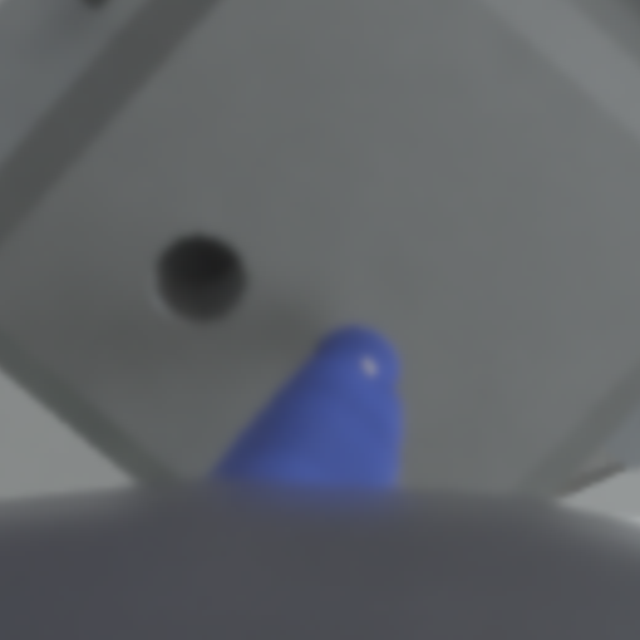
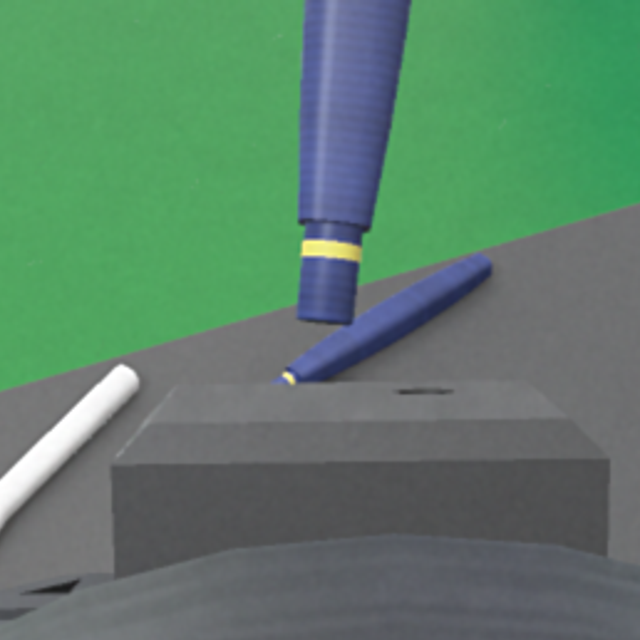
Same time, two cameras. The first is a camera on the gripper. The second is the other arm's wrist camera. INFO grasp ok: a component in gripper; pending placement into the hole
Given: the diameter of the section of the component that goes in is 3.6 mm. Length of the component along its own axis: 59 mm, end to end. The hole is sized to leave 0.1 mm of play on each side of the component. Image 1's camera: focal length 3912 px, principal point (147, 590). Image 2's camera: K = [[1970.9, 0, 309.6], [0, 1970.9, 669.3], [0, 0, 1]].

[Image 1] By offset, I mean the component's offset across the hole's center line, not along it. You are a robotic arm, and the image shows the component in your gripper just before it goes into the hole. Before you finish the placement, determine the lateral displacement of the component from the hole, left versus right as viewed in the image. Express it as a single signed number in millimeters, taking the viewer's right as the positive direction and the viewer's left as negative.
+6.3 mm
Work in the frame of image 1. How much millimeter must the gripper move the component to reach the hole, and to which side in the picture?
6.3 mm to the left
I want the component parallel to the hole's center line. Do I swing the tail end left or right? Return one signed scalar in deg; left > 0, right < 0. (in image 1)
-10
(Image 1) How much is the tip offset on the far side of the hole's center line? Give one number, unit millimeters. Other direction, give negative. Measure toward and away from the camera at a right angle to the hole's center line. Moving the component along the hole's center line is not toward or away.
2.4
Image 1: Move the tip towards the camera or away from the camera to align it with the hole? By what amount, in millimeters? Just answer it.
Towards, 2.4 mm
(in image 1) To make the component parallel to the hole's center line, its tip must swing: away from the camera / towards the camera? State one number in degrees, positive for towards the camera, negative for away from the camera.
-1
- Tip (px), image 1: (355, 366)
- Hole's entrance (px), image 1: (198, 280)
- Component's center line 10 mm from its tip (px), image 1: (316, 452)
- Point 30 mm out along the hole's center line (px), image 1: (189, 537)
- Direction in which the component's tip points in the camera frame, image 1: [0.20, -0.38, 0.90]
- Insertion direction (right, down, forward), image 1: [0.02, -0.37, 0.93]
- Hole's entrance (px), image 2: (424, 391)
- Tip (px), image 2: (324, 322)
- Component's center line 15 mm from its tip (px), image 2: (350, 73)
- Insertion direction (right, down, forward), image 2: [0.01, 0.97, 0.23]
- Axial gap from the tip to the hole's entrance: 4.6 mm
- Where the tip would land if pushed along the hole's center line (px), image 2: (325, 396)
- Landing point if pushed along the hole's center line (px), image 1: (352, 331)
